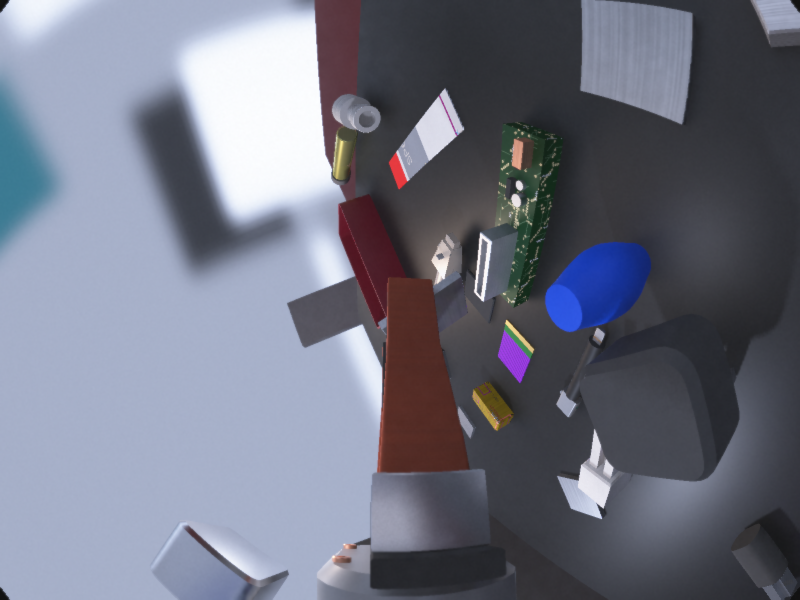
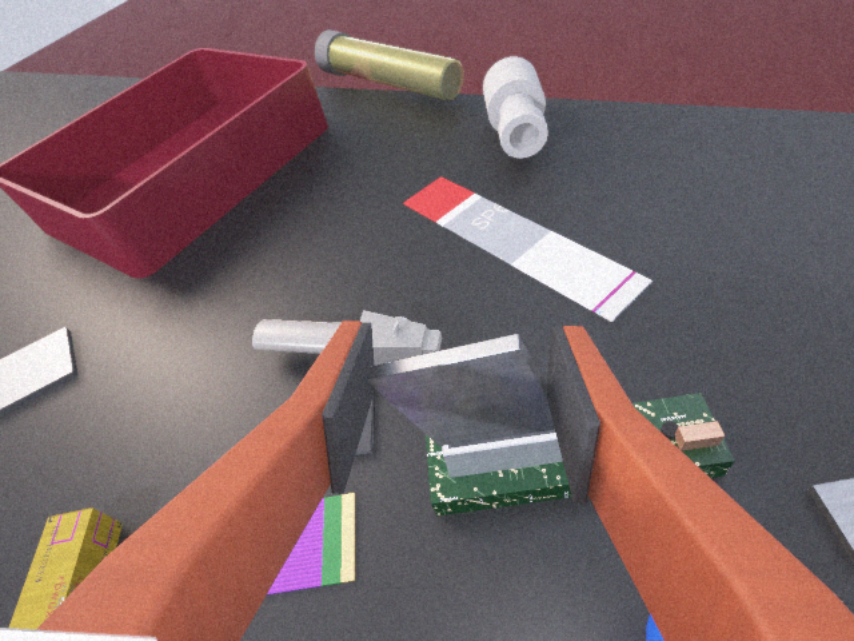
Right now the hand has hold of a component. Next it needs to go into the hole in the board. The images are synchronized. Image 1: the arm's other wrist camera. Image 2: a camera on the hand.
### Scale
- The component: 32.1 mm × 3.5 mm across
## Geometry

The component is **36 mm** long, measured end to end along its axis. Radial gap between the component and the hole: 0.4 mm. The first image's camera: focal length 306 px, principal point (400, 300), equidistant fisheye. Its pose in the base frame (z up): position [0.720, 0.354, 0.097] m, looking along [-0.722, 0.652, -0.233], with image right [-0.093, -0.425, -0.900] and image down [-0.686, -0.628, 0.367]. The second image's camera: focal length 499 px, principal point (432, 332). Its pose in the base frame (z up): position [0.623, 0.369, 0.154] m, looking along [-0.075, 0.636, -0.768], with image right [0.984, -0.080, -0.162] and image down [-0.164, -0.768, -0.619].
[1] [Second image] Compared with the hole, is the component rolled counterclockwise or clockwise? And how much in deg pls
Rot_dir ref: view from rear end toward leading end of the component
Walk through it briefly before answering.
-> Across its leading end, its midline runs from (439, 440) to (563, 421)
Matched to the hole, that would run from (439, 448) to (561, 413)
So it's rolled about 8° clockwise
Answer: Clockwise, 8°

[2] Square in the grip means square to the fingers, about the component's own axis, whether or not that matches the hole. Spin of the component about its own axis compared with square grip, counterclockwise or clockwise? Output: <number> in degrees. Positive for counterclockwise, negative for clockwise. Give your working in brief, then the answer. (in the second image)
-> Across its leading end, its midline runs from (439, 440) to (563, 421)
Square in the fingers, that would run from (439, 439) to (563, 422)
So it's rolled about 1° counterclockwise
Answer: 1

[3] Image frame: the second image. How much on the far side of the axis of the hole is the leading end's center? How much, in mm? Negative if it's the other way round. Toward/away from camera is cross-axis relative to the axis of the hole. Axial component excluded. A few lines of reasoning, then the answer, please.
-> The second image: leading end at (498, 431), hole at (505, 433)
The first image: leading end at (463, 293), hole at (481, 269)
Let g be the gap along the axis, d the offset away from the second image's camera, and s the offset to the right in the second image
s ≈ -1.9 mm
In the second image it looks 0.5 mm out along the axis: 0.46 g + 0.89 d + 0.01 s = 0.5
In the first image it looks 11.4 mm out along the axis: 0.87 g + 0.31 d - 0.39 s = 11.4
Solving: g = 14.8 mm, d = -7.0 mm
Answer: -7.0

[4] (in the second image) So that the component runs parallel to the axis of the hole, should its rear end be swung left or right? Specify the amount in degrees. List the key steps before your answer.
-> Leading end at (498, 431)
30 mm back along its center line: (451, 373)
If it were straight, that would be at (489, 361)
The difference has a component of 39.3 px left
At about 4.93 px/mm, that's 39.3 / 4.93 = 8.0 mm
Its rear end leans asin(8.0 / 30) = 15° that way, so its leading end points right
Answer: Right, 15°
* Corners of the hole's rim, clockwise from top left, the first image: (481, 237), (487, 242), (481, 297), (476, 292)
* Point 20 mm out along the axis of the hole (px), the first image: (444, 284)
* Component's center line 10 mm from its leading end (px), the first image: (444, 306)
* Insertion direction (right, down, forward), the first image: [0.90, -0.37, 0.23]
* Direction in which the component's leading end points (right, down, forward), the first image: [0.83, -0.55, 0.05]
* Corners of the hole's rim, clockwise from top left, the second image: (447, 435), (563, 417), (566, 431), (448, 448)
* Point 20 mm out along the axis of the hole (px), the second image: (501, 395)
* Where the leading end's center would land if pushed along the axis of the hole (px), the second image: (501, 456)
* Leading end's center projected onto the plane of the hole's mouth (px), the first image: (490, 281)

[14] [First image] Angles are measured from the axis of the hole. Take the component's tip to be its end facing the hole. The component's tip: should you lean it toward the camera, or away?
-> away

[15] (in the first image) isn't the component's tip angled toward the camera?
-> yes
